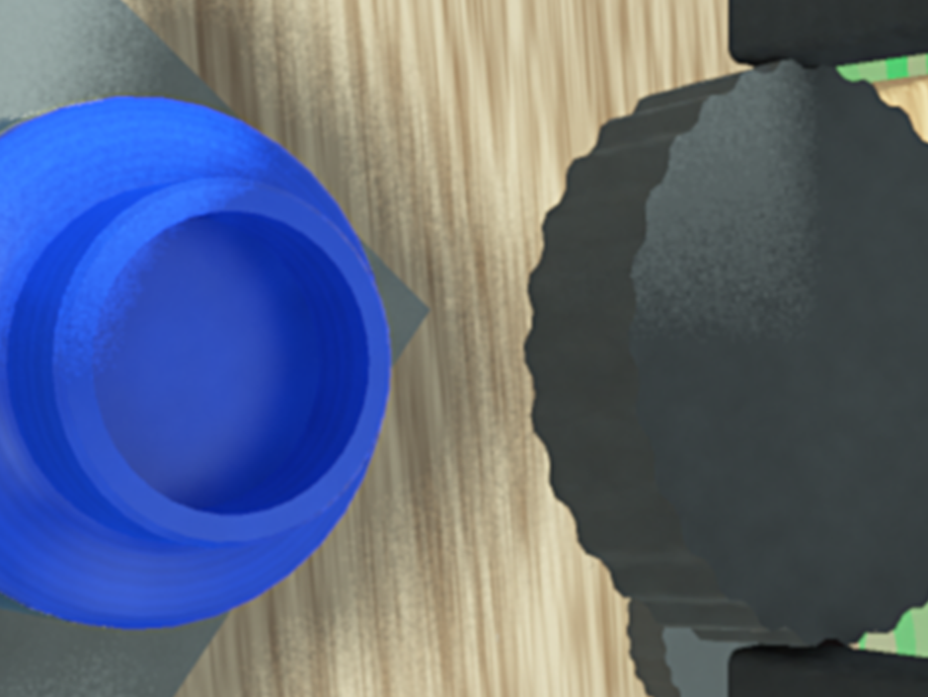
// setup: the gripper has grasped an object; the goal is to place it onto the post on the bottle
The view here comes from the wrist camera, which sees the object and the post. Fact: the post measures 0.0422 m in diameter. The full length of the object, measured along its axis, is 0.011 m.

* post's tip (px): [240, 363]
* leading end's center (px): [738, 361]
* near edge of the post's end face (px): [64, 363]
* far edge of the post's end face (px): [389, 362]
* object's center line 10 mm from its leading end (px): [828, 352]
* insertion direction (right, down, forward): [-0.78, 0.00, 0.62]
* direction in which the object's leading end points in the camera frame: [-0.78, 0.07, 0.62]
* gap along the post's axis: 76.4 mm
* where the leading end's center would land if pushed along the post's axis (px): [240, 363]
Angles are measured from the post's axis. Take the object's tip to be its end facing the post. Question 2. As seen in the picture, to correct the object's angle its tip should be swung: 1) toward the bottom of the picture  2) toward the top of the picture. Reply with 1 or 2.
2
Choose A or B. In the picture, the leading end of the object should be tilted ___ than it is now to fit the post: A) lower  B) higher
B
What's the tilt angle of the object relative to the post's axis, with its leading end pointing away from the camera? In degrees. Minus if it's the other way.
-0.2
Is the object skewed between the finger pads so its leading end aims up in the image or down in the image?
down
